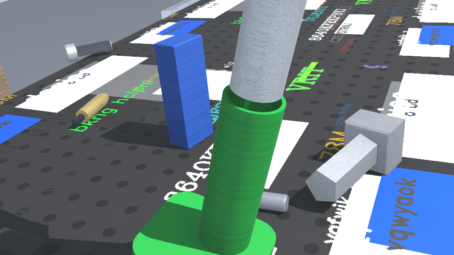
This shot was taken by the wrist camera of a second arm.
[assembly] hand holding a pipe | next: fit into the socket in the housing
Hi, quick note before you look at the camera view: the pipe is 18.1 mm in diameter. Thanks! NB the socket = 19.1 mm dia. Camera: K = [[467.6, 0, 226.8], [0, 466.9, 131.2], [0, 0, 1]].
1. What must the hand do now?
It's lined up and straight, so slide it straight in.
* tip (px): (256, 89)
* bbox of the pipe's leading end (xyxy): [229, 76, 282, 102]
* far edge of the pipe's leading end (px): (258, 77)
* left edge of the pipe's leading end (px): (229, 83)
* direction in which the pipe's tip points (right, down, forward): [-0.16, 0.83, 0.54]
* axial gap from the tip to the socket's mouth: 3.3 mm
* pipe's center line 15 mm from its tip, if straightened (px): (265, 47)
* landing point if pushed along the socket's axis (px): (254, 97)
